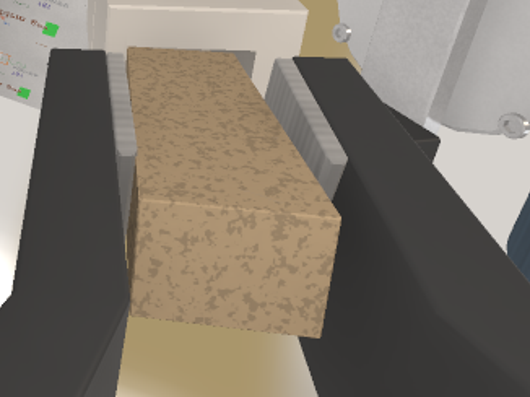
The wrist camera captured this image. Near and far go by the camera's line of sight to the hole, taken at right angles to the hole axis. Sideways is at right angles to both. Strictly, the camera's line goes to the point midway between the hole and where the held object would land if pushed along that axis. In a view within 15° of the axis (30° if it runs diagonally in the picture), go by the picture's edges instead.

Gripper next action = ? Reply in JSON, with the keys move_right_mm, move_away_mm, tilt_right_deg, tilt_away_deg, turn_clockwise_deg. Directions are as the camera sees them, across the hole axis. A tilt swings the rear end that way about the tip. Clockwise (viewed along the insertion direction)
{"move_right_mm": 2.9, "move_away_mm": 2.8, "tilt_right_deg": 1, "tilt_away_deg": 11, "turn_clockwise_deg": 0}

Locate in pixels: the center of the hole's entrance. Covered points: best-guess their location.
[197, 83]

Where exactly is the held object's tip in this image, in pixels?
[176, 84]

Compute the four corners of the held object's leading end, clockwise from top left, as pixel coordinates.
[127, 45], [233, 52], [225, 122], [122, 114]

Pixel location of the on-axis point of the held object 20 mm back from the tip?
[194, 146]

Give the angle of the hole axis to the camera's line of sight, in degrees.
31.7

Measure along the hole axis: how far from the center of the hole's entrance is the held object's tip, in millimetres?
2.9 mm

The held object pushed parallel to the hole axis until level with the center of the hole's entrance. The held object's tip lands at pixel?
[172, 74]

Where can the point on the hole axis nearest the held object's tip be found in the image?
[201, 93]

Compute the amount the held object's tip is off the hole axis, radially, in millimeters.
4.0
